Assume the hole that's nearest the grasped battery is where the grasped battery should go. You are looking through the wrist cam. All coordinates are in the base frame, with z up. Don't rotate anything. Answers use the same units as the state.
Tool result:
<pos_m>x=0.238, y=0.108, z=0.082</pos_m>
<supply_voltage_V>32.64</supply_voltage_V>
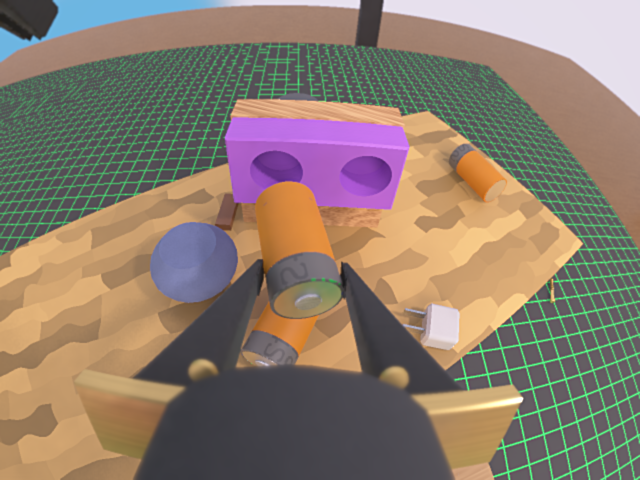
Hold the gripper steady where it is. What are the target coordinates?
x=0.238, y=0.108, z=0.082

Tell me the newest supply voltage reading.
32.64 V
